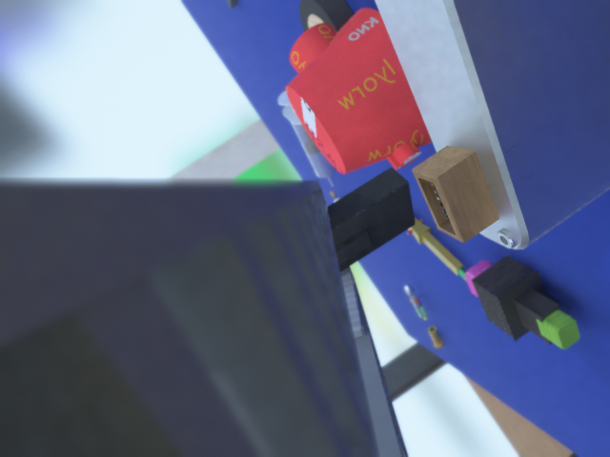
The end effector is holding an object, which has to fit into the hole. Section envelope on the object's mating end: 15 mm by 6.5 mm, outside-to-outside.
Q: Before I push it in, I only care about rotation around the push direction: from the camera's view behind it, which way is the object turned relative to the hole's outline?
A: Clockwise

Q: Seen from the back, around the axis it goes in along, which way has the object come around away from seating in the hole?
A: Clockwise

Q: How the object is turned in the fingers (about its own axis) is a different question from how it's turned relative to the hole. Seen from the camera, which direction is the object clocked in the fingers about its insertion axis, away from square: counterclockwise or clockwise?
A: clockwise

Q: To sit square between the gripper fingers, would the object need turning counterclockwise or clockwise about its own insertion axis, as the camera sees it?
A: Counterclockwise

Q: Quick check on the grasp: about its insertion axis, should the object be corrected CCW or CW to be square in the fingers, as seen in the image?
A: CCW

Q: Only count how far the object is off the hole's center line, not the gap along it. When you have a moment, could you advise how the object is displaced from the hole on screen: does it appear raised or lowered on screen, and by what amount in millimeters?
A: Raised, 6.1 mm

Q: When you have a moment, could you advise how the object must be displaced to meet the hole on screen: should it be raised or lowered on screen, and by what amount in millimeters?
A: Lowered, 6.1 mm

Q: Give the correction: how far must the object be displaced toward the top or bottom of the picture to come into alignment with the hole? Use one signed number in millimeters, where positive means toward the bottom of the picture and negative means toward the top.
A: +6.1 mm

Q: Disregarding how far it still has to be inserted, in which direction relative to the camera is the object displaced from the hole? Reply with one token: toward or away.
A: toward

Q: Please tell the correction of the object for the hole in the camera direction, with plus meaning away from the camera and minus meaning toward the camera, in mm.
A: +4.5 mm

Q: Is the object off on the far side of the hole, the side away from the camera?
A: No

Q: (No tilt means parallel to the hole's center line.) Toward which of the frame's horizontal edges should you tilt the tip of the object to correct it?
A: Toward the top edge

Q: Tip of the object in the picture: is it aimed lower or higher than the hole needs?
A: lower

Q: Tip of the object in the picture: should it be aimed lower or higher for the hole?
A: higher
